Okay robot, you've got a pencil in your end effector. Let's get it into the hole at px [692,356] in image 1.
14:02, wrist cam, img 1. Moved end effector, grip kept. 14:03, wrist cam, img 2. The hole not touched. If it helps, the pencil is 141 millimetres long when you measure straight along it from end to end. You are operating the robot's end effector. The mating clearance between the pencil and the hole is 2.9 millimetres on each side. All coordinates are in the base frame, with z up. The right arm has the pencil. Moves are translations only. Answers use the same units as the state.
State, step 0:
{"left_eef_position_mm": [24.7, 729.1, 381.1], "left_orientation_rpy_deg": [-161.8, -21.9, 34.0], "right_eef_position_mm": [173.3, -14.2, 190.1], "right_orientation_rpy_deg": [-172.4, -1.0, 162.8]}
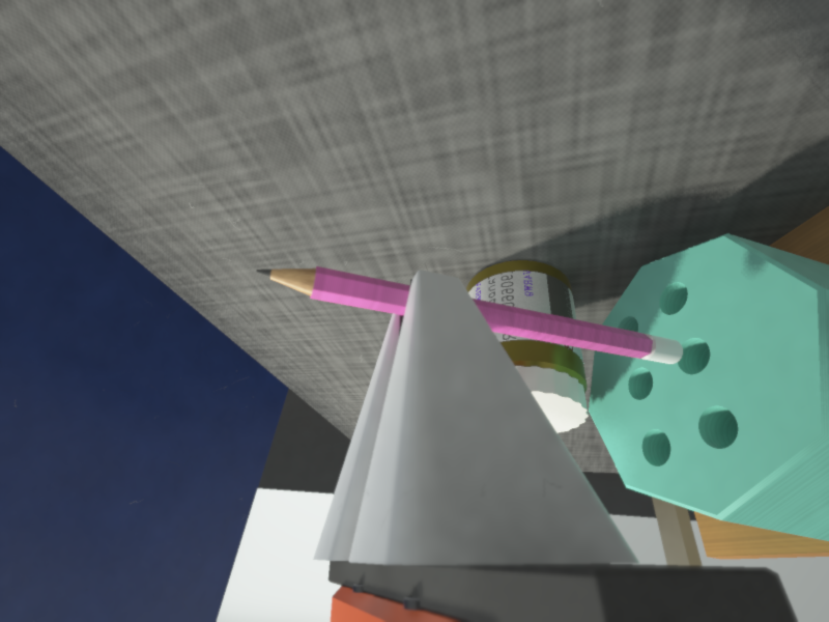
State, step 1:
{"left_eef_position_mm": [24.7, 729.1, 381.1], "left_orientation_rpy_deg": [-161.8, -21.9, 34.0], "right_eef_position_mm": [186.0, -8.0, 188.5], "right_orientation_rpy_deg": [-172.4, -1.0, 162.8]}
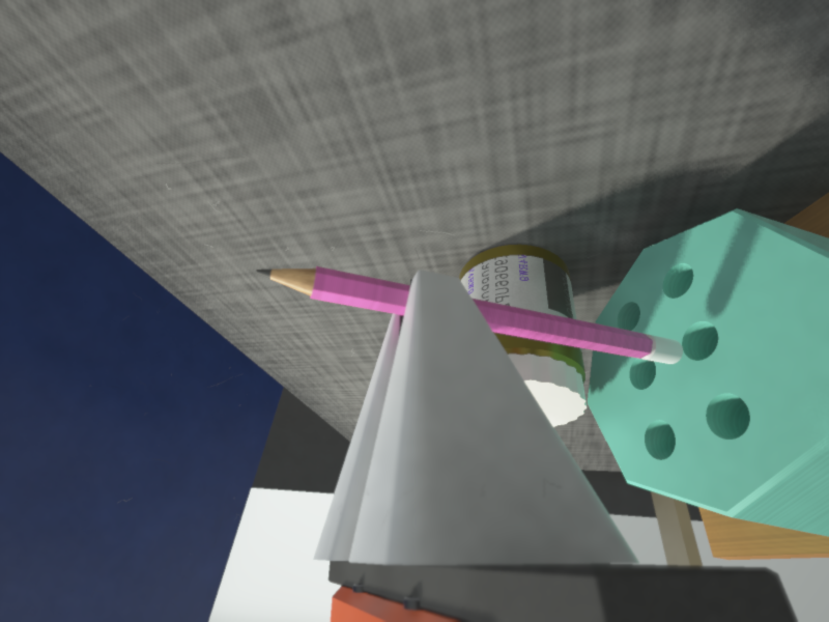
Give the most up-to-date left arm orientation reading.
[-161.8, -21.9, 34.0]
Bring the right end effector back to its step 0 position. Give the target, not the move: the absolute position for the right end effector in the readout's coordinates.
[173.3, -14.2, 190.1]
